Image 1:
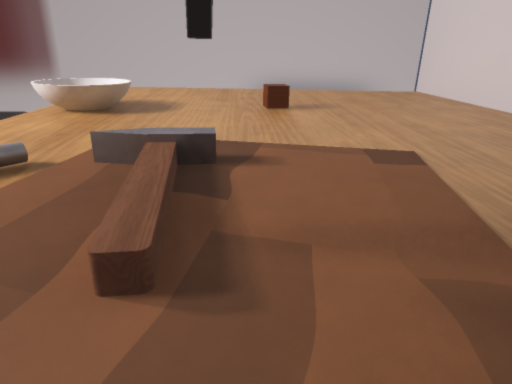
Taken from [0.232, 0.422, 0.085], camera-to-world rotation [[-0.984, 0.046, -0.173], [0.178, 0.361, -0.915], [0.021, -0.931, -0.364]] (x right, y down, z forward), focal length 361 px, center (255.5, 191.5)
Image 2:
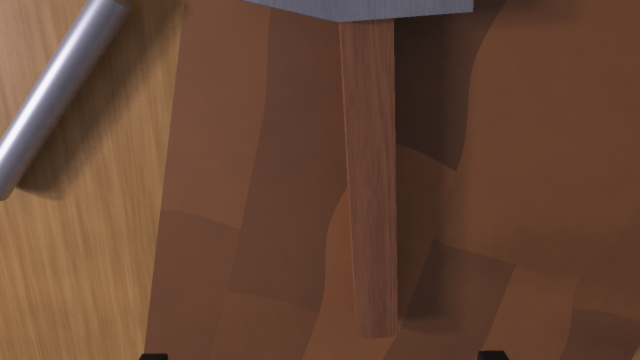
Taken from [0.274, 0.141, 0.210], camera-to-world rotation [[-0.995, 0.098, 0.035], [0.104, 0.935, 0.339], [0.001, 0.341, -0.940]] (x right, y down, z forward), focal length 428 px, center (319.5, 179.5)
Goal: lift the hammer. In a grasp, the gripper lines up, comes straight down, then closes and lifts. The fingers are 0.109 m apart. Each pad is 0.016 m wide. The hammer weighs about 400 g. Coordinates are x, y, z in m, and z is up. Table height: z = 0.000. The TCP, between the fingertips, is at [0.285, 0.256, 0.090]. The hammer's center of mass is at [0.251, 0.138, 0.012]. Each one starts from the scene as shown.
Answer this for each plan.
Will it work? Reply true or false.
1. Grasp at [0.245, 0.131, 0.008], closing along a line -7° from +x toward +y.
false
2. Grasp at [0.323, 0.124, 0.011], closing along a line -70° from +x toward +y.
false
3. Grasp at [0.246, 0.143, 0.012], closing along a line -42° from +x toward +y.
true
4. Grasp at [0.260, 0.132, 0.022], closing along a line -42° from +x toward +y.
true
